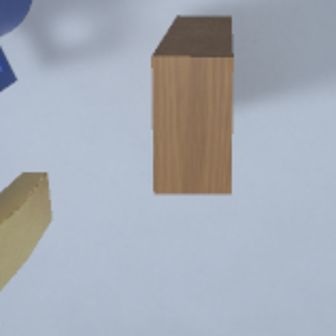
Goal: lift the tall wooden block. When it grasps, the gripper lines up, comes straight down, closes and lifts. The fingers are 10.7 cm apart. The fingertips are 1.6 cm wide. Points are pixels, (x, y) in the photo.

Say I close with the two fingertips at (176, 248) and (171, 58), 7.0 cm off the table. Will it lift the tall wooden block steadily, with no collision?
No
